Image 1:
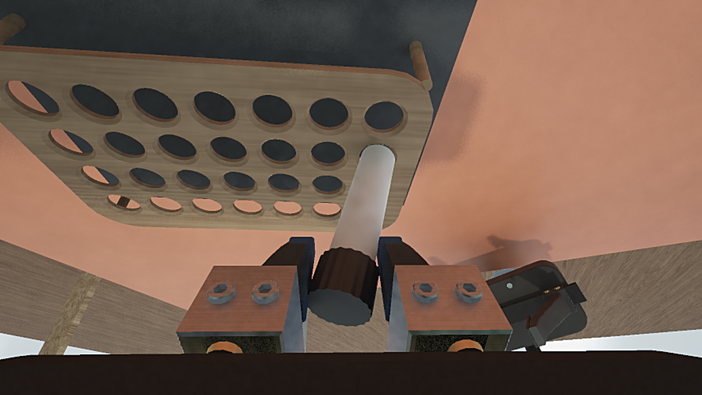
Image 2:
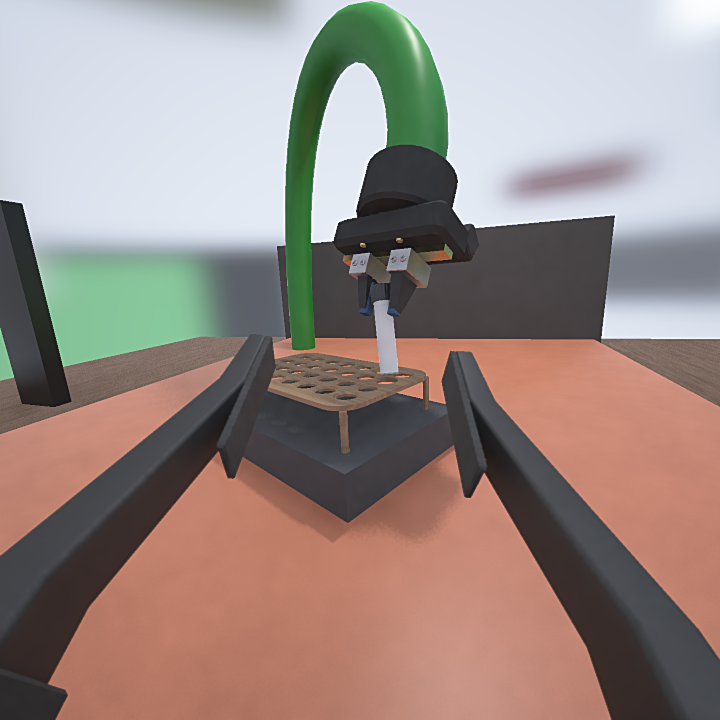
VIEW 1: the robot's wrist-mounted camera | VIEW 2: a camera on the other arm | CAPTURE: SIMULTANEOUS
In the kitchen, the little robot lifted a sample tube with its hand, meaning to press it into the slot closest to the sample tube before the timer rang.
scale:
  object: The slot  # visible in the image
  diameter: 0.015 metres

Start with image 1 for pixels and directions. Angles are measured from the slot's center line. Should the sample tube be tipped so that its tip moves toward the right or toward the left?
Its tip should move toward the left.
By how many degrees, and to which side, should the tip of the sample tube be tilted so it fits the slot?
11° to the left
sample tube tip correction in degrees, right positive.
-11
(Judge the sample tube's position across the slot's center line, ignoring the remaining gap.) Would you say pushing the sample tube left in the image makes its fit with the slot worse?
No
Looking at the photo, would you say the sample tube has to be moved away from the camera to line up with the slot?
Yes
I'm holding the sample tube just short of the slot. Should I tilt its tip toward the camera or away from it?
Toward the camera.
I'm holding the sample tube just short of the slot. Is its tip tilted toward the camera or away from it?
Away from the camera.
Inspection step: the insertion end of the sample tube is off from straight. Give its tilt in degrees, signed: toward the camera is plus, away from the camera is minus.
-13°
